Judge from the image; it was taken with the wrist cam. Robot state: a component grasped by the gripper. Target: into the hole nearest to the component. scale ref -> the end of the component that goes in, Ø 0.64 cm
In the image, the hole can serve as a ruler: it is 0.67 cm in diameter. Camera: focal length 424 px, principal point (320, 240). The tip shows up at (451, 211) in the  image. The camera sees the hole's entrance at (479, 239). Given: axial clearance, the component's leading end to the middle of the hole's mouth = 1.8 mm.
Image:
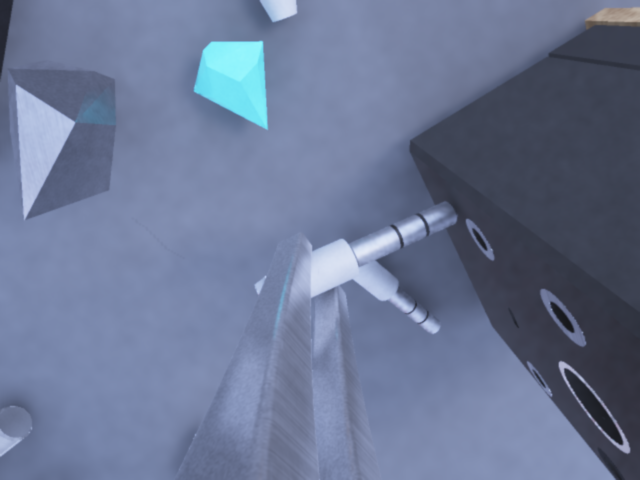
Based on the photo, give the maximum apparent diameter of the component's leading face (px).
17 px
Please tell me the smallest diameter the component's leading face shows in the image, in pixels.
9 px
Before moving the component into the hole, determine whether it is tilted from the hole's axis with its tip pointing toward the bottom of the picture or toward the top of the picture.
down
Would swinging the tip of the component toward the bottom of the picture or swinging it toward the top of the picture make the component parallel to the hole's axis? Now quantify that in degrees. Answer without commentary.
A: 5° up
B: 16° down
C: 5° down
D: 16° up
A
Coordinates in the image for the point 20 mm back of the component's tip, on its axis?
(384, 241)
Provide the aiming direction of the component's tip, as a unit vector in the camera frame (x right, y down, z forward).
[0.90, -0.39, 0.20]
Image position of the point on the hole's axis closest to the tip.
(473, 243)
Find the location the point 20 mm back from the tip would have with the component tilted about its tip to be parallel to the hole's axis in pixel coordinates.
(384, 250)
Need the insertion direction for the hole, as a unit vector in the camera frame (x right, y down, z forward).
[0.85, -0.51, -0.11]
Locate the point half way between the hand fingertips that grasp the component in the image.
(313, 267)
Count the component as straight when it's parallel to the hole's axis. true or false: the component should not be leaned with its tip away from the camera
true
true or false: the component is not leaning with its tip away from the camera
false
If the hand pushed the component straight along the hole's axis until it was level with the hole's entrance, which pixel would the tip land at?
(458, 208)
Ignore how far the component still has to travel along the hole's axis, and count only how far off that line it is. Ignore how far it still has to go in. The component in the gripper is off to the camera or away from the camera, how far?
Away from the camera, 2 mm.
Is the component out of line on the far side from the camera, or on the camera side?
On the far side from the camera, 2 mm.
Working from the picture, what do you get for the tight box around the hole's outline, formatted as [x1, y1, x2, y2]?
[472, 228, 487, 250]
